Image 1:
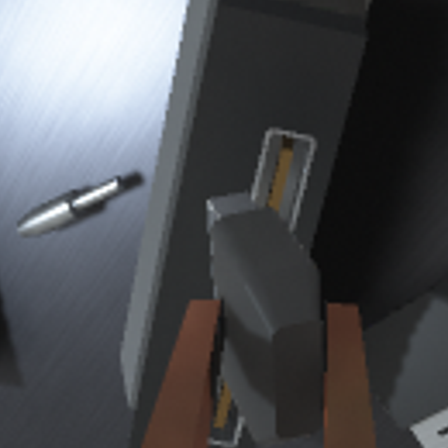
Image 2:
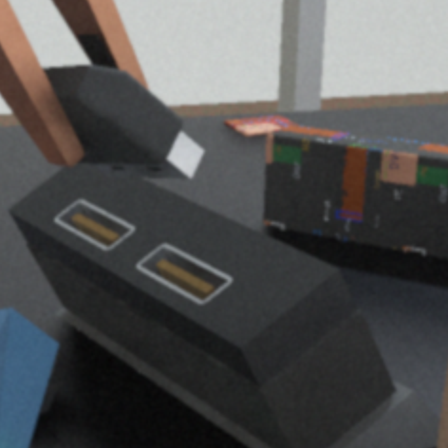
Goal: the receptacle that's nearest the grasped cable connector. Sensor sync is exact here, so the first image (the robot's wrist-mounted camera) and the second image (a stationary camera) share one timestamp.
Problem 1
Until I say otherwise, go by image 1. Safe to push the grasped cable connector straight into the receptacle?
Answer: No. Tilt the grasped cable connector's back end 21 deg left, pivoting on its leading end. Twist it 15 deg clockwise, as seen from its back end. Move the grasped cable connector 6.4 mm right. Then guide it straight in.

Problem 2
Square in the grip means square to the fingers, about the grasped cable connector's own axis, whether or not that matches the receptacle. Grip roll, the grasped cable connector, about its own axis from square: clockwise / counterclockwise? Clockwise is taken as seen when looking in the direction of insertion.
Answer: Counterclockwise

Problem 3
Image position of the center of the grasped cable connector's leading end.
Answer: [232, 268]

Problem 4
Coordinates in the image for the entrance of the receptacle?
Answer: [274, 204]

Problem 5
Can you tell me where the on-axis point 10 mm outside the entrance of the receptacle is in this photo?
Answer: [272, 227]

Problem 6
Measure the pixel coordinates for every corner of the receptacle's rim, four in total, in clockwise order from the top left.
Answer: [271, 131], [311, 141], [277, 273], [239, 265]

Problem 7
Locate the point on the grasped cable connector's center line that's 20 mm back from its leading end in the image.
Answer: [268, 330]

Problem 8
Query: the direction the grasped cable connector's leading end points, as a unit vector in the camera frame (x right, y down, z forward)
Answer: [-0.30, -0.48, 0.82]

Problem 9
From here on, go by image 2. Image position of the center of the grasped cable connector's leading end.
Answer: [154, 164]

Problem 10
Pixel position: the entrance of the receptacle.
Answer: [182, 272]

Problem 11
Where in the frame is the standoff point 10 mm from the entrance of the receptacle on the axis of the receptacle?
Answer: [165, 240]

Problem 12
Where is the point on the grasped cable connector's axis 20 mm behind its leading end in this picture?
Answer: [96, 117]

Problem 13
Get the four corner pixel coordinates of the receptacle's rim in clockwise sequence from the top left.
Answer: [138, 265], [163, 246], [229, 280], [203, 301]

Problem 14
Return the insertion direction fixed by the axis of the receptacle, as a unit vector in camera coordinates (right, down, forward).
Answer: [0.47, 0.69, 0.55]

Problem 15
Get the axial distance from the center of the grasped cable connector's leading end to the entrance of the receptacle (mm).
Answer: 27.8

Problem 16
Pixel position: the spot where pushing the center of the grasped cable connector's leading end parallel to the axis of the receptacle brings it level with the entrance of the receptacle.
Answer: [202, 256]

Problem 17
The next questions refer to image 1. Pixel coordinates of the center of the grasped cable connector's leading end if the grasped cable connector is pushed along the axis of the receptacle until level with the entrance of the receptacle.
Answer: [242, 199]
